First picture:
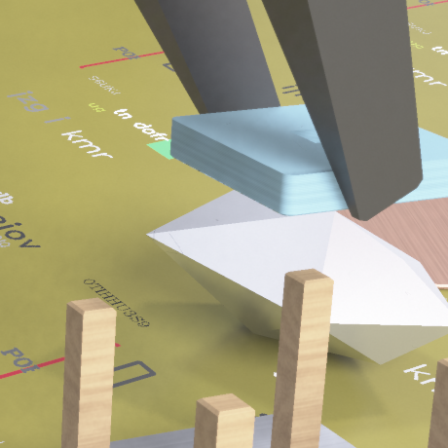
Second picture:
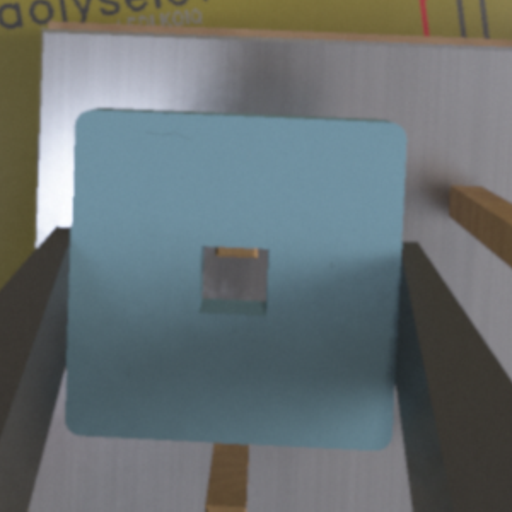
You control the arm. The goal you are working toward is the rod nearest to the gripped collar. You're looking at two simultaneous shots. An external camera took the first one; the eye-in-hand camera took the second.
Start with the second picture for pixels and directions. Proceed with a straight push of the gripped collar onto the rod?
Yes. It's lined up and straight, so push it straight on.
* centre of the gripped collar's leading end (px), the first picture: [318, 173]
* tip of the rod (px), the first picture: [309, 274]
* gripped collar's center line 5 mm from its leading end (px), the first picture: [320, 147]
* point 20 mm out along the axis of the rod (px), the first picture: [318, 173]
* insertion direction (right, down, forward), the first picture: [-0.01, 0.95, 0.33]
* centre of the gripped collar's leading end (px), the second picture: [235, 268]
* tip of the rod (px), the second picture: [236, 236]
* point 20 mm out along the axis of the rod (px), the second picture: [231, 264]
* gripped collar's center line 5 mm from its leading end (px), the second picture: [234, 276]
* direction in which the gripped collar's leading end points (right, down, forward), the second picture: [0.02, -0.04, 1.00]
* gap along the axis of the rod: 20.2 mm
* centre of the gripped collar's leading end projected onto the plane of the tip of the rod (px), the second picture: [239, 239]
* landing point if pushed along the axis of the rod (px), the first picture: [309, 275]
